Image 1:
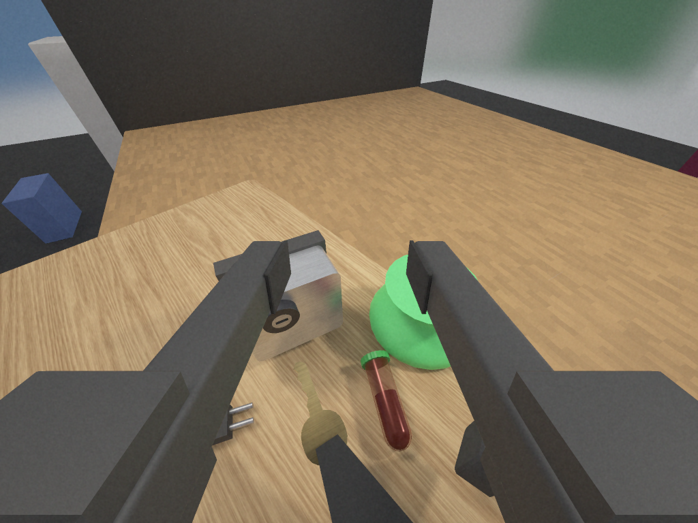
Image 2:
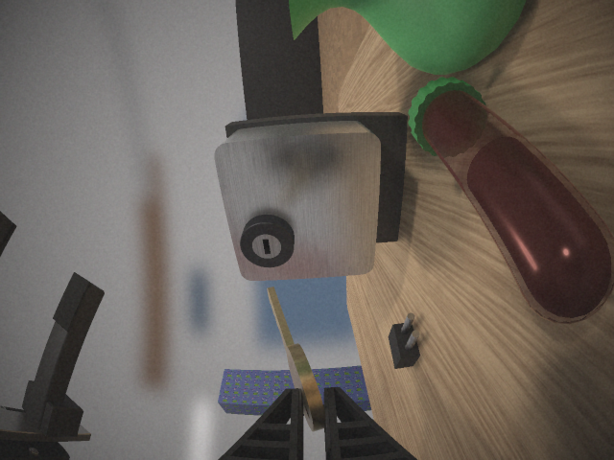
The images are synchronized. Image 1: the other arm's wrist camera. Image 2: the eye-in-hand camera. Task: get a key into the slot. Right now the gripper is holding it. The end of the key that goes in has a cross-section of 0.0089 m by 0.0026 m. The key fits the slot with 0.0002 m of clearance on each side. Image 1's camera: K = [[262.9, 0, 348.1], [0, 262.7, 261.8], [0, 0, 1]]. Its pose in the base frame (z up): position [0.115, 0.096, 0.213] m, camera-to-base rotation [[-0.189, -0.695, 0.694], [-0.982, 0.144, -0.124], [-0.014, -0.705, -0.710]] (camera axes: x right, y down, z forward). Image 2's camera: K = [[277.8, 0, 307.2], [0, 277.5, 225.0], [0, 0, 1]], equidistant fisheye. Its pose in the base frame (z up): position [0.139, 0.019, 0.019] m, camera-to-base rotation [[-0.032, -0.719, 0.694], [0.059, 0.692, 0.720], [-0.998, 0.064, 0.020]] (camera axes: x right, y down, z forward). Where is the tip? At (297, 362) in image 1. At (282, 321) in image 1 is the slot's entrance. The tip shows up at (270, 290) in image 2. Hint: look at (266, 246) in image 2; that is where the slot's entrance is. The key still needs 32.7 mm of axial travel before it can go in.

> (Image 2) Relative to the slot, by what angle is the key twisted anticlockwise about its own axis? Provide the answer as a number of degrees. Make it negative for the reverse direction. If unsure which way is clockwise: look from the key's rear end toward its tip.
-2
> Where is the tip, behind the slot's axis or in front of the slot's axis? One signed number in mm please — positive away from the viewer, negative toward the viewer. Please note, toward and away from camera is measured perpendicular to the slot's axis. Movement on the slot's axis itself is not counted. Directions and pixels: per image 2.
-2
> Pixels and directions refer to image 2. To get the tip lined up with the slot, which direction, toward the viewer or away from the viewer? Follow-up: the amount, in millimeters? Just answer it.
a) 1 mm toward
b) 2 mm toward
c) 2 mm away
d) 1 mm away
c
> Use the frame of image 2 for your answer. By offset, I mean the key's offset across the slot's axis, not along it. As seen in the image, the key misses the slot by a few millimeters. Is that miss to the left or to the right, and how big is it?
To the right, 5 mm
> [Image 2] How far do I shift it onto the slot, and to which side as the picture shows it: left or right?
5 mm to the left
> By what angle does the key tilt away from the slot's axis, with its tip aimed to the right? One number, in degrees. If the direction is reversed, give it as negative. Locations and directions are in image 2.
-17
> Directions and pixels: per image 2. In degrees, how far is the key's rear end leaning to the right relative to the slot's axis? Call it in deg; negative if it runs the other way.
+17
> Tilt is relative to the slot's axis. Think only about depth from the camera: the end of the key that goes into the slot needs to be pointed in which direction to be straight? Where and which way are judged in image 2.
Toward the camera
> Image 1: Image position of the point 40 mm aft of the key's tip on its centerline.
(320, 424)
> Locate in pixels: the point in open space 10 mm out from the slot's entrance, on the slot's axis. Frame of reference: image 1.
(286, 332)
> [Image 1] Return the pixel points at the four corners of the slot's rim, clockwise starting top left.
(275, 322), (287, 317), (288, 319), (276, 324)
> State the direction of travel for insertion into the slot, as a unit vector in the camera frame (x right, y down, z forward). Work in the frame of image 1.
[-0.45, -0.63, 0.63]
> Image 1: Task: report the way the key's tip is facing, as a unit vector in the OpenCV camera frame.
[-0.42, -0.81, 0.40]
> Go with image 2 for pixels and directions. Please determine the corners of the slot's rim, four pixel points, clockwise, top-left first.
(262, 239), (268, 238), (270, 253), (265, 254)
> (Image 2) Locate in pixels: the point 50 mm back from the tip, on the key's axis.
(308, 397)
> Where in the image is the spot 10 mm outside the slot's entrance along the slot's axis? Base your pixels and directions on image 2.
(264, 258)
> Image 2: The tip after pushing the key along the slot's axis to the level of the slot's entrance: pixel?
(276, 245)
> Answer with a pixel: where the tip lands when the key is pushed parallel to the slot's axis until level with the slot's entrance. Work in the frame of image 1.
(283, 324)
